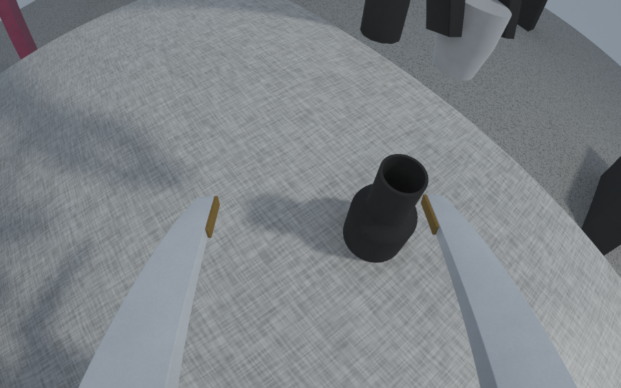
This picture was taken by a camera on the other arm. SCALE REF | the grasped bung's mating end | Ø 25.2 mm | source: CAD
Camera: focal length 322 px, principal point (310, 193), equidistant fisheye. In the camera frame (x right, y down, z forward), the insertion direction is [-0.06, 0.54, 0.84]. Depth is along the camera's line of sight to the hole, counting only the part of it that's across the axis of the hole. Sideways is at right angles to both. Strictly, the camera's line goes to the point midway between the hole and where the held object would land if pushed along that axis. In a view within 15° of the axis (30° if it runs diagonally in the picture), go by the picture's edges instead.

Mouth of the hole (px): (404, 174)
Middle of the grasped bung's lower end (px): (453, 66)
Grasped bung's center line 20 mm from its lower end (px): (469, 28)
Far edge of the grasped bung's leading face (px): (457, 57)
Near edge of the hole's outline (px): (396, 190)
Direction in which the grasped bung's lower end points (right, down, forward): [-0.06, 0.54, 0.84]
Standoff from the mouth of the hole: 67.8 mm
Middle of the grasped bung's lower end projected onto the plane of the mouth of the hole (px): (409, 162)
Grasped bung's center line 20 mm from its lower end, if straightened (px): (469, 28)
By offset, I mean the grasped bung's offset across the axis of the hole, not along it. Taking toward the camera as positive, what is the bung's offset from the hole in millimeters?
-10.3 mm
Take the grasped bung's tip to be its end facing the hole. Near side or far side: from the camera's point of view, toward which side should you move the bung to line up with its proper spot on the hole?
Near side
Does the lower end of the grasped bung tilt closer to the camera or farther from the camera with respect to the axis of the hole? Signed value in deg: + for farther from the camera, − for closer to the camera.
0
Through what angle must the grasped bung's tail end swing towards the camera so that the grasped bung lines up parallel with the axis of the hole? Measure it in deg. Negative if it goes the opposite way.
0
